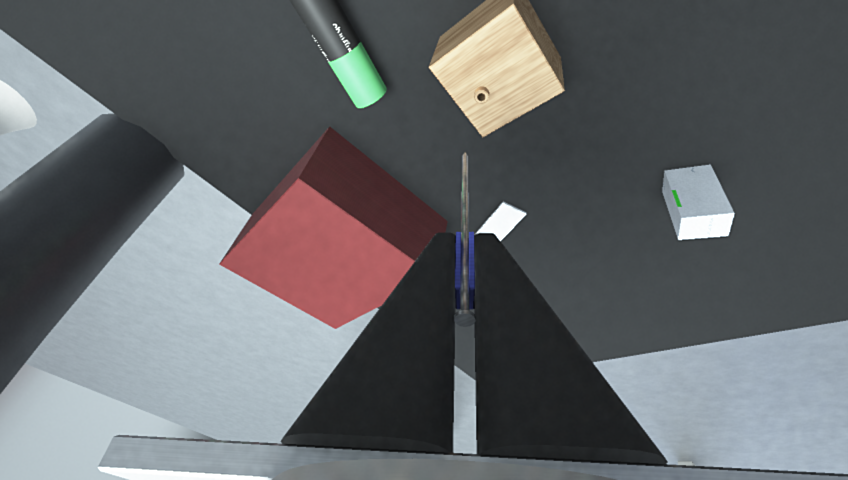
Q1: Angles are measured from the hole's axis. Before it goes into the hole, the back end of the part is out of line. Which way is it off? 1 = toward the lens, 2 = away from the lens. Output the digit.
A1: 1
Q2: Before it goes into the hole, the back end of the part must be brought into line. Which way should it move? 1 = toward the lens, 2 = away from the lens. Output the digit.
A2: 2
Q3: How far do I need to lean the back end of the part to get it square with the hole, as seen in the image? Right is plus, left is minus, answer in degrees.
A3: -5°
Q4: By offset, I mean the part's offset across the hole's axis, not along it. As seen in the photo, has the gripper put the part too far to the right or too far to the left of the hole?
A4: It has put it too far to the left.
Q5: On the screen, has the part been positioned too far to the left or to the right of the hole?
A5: It has been positioned too far to the left.
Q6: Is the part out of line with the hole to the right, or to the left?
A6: left
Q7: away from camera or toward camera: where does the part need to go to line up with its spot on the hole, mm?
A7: toward camera, 3.2 mm
